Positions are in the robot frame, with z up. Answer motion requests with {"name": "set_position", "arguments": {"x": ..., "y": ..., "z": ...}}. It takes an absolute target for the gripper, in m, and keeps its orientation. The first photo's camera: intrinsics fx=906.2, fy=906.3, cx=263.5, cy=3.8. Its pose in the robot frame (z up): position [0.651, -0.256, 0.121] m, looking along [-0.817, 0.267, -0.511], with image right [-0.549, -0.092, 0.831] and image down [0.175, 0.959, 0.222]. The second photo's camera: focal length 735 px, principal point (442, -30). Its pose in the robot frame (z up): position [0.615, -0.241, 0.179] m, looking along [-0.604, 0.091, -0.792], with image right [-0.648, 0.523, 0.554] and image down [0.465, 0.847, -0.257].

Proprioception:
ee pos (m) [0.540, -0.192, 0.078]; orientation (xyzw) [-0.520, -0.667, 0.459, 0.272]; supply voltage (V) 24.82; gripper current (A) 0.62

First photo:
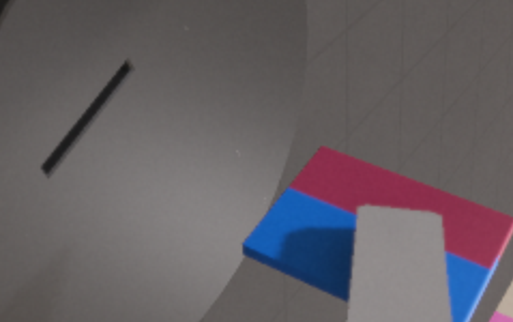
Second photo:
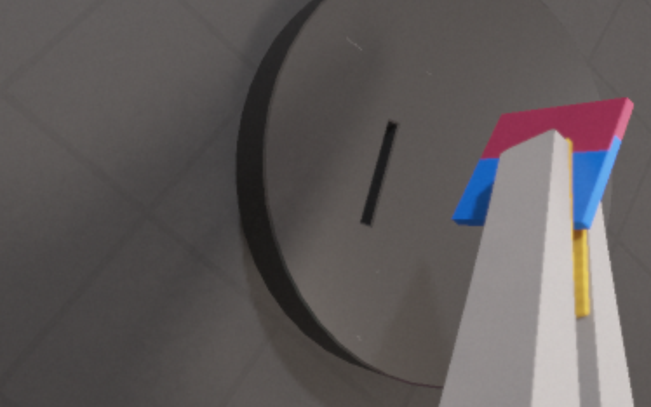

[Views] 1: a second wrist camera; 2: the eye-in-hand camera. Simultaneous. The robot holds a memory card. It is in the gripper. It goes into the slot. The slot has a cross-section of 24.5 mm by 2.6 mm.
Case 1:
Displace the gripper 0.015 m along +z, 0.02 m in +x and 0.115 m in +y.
{"name": "set_position", "arguments": {"x": 0.560, "y": -0.077, "z": 0.093}}
